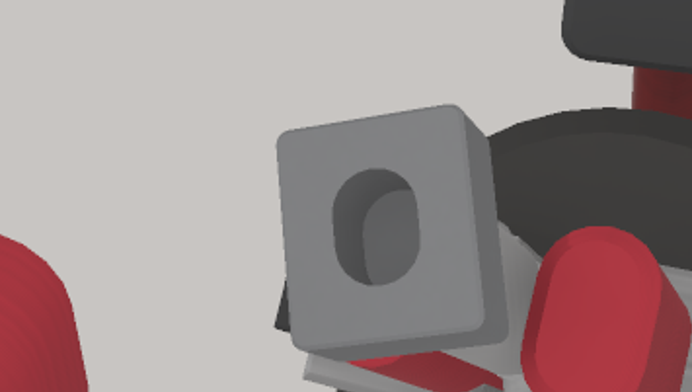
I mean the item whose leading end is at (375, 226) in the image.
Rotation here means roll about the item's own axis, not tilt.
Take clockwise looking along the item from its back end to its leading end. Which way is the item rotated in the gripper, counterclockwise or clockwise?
clockwise

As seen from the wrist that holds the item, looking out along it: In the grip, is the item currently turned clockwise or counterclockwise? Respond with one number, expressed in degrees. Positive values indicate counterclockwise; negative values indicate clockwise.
-19

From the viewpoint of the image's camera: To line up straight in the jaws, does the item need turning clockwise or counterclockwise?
clockwise
